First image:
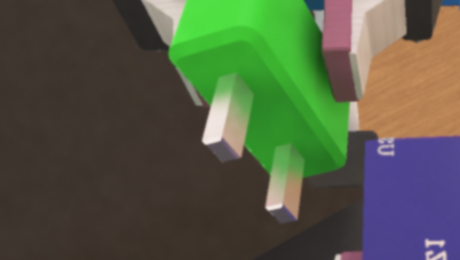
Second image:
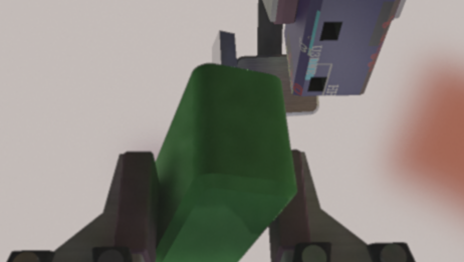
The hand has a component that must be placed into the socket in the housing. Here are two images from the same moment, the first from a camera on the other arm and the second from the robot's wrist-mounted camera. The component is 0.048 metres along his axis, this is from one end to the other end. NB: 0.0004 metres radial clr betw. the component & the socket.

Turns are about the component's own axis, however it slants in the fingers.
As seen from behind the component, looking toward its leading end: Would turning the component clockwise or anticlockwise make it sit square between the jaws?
anticlockwise
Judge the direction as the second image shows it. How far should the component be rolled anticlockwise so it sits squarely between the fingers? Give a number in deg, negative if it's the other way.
+17
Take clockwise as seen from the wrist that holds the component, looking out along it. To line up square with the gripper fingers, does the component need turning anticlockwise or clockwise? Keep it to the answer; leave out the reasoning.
anticlockwise
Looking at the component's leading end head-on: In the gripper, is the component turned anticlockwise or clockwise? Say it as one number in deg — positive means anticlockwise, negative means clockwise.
+17
